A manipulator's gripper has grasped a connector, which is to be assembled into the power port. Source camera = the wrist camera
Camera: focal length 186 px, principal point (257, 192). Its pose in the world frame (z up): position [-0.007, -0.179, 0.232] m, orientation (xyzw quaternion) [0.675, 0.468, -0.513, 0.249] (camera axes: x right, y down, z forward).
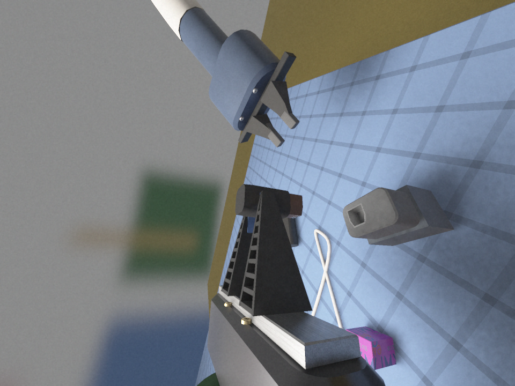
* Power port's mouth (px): (356, 216)
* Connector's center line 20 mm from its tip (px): (272, 204)
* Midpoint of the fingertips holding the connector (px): (259, 197)
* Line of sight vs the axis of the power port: 41°
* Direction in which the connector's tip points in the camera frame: [0.93, 0.14, 0.35]
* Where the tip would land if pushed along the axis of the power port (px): (358, 215)
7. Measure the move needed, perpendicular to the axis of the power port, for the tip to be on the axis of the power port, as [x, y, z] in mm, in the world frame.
[-0.6, -2.0, 0.0]
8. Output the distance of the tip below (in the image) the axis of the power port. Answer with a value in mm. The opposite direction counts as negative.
-0.4
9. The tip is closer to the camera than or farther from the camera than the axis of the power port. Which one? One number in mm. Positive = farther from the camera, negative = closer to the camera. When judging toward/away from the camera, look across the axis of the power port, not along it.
-2.1
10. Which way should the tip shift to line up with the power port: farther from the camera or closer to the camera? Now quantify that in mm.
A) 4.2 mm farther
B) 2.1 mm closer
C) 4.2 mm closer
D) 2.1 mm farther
D
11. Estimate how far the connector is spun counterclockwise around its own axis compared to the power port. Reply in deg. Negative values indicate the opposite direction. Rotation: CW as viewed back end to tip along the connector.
-11
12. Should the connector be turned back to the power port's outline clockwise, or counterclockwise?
counterclockwise
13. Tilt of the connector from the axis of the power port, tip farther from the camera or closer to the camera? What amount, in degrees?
0°
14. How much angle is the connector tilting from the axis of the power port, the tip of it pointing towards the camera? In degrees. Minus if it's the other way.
0
